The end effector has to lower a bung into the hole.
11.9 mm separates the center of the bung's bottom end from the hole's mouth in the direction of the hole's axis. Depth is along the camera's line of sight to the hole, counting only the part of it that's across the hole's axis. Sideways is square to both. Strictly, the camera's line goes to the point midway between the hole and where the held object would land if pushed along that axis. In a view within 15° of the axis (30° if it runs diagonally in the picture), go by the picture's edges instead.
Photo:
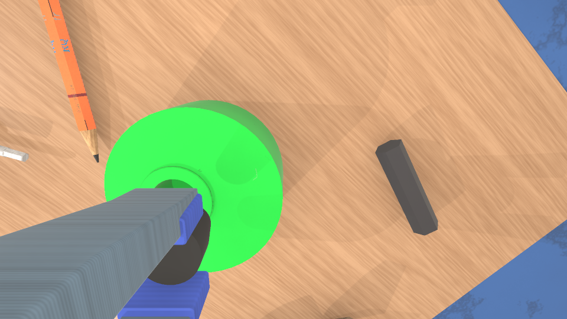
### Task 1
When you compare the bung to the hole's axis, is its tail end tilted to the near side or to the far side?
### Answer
near side

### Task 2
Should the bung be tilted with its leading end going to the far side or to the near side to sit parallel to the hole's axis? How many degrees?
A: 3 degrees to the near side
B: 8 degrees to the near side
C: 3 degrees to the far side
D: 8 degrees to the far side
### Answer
A

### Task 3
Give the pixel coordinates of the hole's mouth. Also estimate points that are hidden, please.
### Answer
(175, 202)

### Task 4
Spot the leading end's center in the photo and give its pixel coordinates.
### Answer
(191, 222)

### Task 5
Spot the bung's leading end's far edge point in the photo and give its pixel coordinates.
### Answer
(180, 236)

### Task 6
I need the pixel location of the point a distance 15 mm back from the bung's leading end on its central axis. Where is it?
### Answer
(179, 238)

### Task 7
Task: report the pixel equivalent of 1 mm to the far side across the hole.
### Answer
1.9

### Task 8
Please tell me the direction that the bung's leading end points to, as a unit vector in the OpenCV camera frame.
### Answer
[0.00, -0.22, 0.98]

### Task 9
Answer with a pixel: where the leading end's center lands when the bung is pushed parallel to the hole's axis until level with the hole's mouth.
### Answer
(198, 210)

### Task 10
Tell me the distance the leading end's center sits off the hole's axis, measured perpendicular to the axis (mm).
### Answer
11.5
